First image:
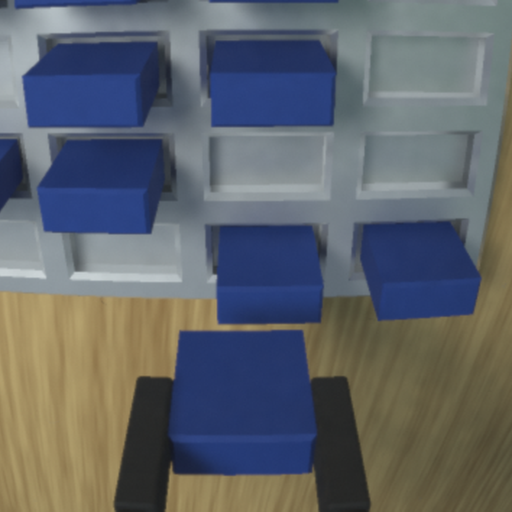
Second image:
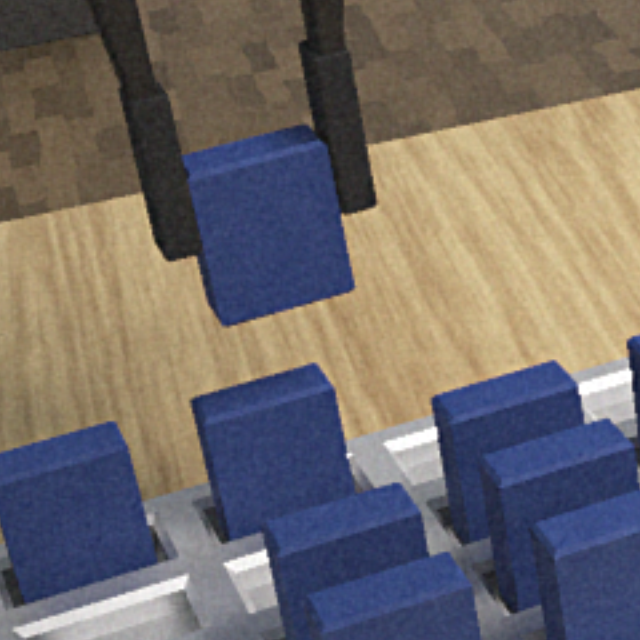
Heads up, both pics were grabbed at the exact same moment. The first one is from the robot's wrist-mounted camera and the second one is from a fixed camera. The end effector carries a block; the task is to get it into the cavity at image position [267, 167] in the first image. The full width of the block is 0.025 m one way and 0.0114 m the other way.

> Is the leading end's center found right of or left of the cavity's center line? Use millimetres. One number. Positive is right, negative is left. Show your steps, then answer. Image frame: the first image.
Leading end at (241,348), cavity at (267,167)
Gap along the axis ≈ 42.1 mm
Pushed straight in, it lands at (241,242)
Its miss has a component of 29.0 px left
Scale that way ≈ 3.9 px/mm
Offset = 29.0 / 3.9 = 7.4 mm
Final answer: -7.4
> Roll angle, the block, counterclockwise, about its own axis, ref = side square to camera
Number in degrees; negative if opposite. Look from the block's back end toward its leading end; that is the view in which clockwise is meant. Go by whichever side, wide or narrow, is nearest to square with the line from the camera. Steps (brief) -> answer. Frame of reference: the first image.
Across its leading end, its midline runs from (185,347) to (296,347)
Square to the camera, that would run from (185,348) to (296,346)
So it's rolled about 0°
Final answer: 0
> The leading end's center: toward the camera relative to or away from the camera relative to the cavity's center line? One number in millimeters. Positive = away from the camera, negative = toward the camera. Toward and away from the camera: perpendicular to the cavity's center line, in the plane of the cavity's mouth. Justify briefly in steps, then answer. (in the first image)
The first image: leading end at (241,348), cavity at (267,167)
The second image: leading end at (282,300), cavity at (322,561)
Let g be the gap along the axis, d the offset away from the first image's camera, and s the offset to the right in the first image
s ≈ -7.4 mm
In the first image it looks 37.2 mm out along the axis: 0.42 g + 0.9 d + 0.05 s = 37.2
In the second image it looks 47.8 mm out along the axis: 0.85 g + 0.51 d - 0.11 s = 47.8
Solving: g = 42.0 mm, d = 22.2 mm
Final answer: 22.2
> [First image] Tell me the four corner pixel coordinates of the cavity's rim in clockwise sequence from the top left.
(208,138), (327,138), (324,194), (210,195)
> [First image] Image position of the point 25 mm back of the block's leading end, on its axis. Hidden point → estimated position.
(242,439)
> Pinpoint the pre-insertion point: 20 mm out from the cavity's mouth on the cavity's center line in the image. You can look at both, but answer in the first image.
(271,205)
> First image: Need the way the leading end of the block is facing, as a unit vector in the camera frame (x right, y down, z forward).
[-0.01, -0.37, 0.93]
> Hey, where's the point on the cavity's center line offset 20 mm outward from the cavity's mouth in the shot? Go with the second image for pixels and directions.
(302,467)
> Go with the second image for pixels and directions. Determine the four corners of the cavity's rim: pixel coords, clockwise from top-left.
(234,565), (385,518), (411,557), (256,606)
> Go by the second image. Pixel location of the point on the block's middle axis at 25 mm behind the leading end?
(254,173)
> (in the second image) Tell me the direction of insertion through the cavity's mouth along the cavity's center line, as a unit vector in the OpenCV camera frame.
[0.11, 0.86, 0.51]
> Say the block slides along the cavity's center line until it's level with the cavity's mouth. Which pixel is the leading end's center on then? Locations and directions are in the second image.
(323,496)
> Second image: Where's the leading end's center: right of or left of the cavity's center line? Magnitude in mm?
Right, 2.7 mm
